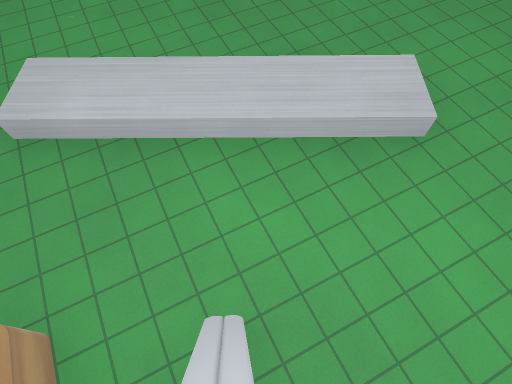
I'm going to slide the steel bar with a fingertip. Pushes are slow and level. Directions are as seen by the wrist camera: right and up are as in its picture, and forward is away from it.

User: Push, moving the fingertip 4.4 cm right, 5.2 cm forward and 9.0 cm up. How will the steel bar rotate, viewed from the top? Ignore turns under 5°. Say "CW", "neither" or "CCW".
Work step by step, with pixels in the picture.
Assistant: The push goes from [224, 320] to [330, 80].
In the picture, it goes mostly up.
The center of mass is at [218, 95].
The push's line passes right of the center of mass.
Pushing up, right of the center of mass, turns it counterclockwise.
Answer: CCW
